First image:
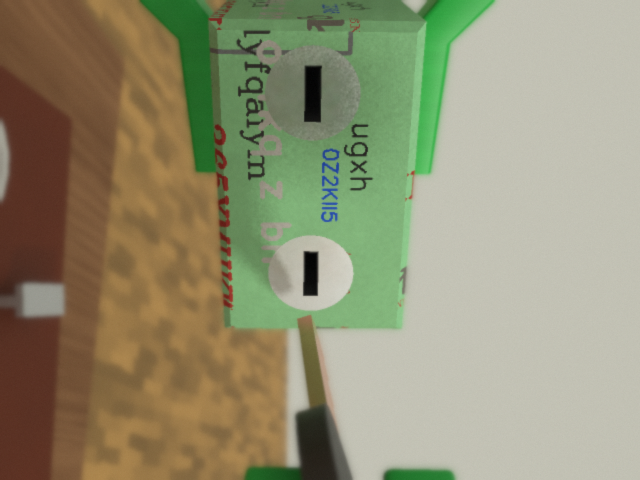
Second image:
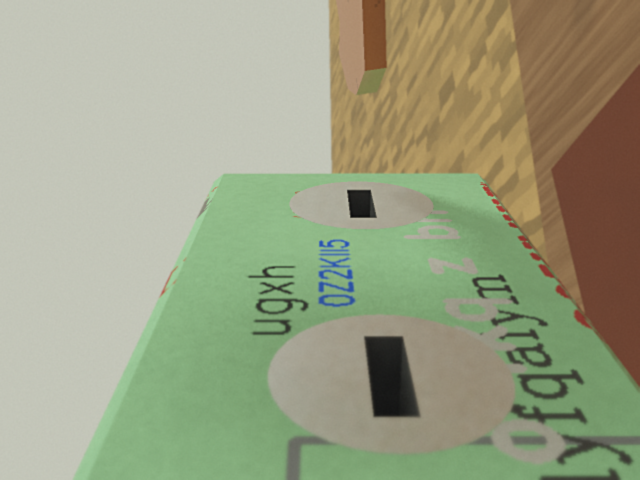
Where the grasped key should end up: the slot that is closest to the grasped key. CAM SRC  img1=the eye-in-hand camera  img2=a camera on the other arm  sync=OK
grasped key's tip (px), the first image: [309, 330]
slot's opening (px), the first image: [310, 273]
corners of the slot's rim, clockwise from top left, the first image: [303, 251], [318, 251], [318, 295], [303, 295]
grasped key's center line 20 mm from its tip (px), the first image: [321, 401]
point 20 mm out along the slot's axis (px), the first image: [311, 341]
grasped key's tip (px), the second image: [362, 90]
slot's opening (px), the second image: [361, 203]
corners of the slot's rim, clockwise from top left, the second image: [346, 190], [370, 190], [377, 218], [350, 218]
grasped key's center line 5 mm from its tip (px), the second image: [360, 38]
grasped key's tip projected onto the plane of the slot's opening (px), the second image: [360, 189]
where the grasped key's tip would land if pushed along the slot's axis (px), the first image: [309, 297]
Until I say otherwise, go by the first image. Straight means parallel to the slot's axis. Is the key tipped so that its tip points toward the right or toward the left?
Its tip points toward the left.
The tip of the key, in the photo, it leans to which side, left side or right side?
left
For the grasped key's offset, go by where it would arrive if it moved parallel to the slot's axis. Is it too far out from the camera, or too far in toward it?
Too far out from the camera, 4.5 mm.
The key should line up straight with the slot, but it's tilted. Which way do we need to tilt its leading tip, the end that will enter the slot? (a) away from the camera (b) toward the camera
b
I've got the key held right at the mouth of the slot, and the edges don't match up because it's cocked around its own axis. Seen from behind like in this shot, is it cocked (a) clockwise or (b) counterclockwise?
b
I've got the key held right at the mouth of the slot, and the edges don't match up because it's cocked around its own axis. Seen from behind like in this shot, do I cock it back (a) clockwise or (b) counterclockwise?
a
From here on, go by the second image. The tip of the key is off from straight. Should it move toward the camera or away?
toward
